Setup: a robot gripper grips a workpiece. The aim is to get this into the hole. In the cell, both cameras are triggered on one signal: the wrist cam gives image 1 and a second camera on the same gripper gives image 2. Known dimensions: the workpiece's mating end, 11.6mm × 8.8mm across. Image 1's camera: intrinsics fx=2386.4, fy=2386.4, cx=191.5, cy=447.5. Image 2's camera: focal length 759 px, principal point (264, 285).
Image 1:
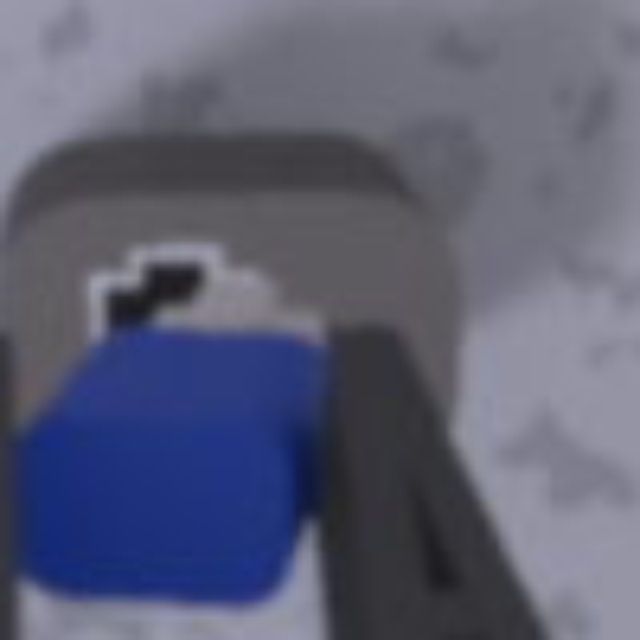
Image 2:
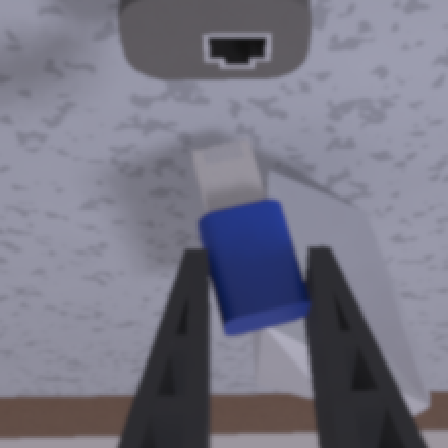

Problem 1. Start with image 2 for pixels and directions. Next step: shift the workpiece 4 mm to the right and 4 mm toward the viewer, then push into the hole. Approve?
No. Tilt the workpiece's tail end 13° to the left, pivoting on its tip. Then make that move, and slide it straight in.
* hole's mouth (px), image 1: (176, 326)
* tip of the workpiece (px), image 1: (243, 351)
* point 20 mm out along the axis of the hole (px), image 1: (188, 396)
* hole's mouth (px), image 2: (237, 47)
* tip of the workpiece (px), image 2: (220, 152)
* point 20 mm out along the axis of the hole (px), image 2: (239, 129)
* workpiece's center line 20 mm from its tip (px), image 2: (245, 238)
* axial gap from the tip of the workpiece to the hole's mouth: 23 mm
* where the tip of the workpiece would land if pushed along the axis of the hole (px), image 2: (219, 60)
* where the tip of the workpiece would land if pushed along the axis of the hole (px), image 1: (223, 276)
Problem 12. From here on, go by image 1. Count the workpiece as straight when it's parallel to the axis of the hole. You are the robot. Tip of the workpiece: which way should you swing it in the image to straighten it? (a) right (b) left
b
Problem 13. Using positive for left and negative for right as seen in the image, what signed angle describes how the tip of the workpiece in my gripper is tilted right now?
-12°
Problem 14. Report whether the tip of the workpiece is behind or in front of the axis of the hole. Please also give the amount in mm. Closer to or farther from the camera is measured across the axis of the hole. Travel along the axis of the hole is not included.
3 mm in front
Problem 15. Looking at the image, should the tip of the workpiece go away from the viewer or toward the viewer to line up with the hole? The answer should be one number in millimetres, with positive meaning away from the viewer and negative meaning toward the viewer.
3
